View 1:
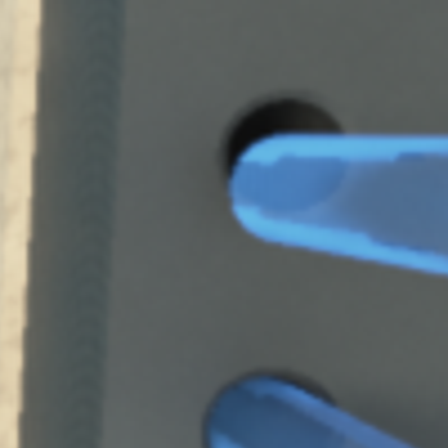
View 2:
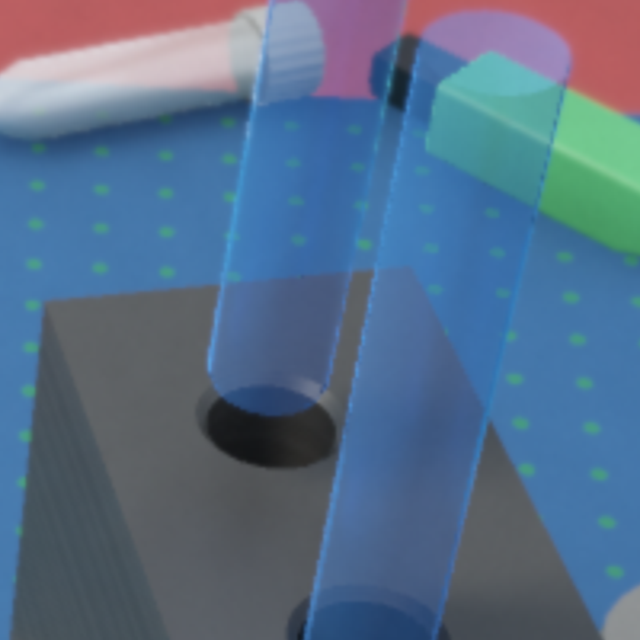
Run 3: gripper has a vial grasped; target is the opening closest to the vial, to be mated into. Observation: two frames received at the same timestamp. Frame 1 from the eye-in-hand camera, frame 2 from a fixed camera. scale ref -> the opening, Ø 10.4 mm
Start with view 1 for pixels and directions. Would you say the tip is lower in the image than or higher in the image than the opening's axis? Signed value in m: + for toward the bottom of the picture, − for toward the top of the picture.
0.003

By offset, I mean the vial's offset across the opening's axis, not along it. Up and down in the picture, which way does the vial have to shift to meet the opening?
Up

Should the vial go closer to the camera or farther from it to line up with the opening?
Farther

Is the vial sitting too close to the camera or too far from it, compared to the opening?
Too close

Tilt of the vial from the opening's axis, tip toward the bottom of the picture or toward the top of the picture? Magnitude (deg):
1° down

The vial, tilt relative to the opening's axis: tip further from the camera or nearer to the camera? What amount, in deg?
1° nearer
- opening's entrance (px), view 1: (289, 156)
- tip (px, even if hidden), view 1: (284, 188)
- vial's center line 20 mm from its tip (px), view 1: (374, 197)
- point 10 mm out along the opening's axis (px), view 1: (327, 160)
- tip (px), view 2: (266, 381)
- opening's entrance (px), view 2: (272, 418)
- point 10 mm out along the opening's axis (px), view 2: (289, 321)
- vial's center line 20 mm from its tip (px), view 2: (306, 169)
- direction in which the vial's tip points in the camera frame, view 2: [-0.01, 0.74, 0.68]
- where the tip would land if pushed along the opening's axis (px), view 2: (256, 442)
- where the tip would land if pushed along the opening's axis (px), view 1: (262, 184)
